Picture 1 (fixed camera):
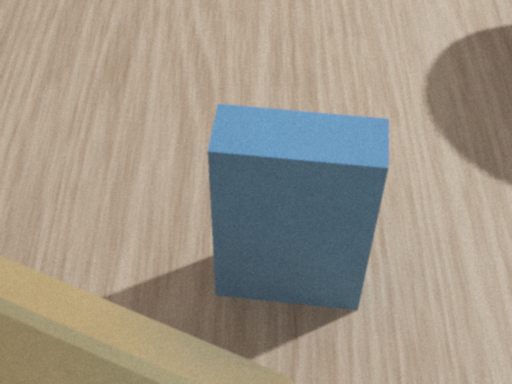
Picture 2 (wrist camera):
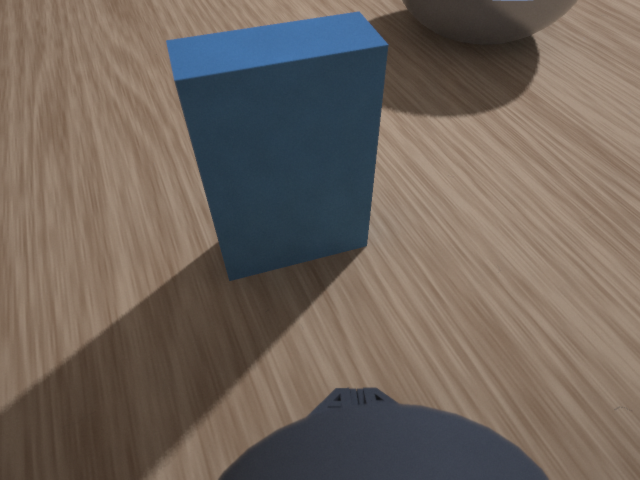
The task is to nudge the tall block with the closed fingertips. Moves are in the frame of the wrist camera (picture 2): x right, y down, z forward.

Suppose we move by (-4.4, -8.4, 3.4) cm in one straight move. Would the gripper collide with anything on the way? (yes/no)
yes

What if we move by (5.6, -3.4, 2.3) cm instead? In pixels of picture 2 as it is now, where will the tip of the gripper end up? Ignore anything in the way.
(508, 287)
